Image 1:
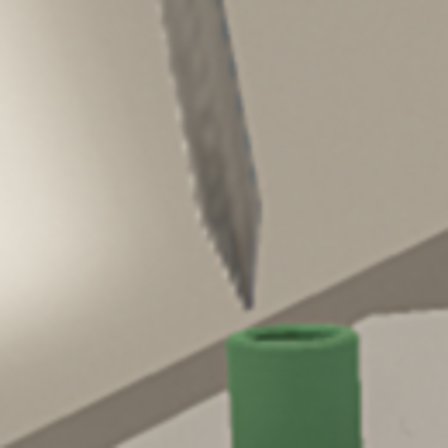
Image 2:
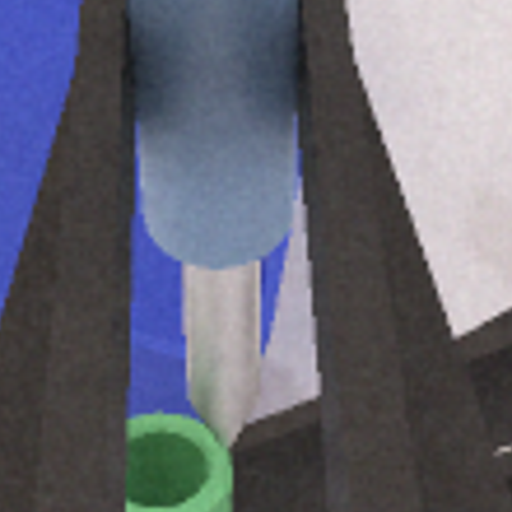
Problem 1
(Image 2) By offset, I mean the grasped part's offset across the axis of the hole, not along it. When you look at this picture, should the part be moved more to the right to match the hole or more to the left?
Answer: left
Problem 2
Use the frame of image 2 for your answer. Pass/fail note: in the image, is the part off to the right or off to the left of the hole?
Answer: Off to the right
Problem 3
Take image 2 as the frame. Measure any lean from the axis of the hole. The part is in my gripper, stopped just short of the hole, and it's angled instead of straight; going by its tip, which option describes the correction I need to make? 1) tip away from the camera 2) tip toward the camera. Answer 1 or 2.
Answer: 2
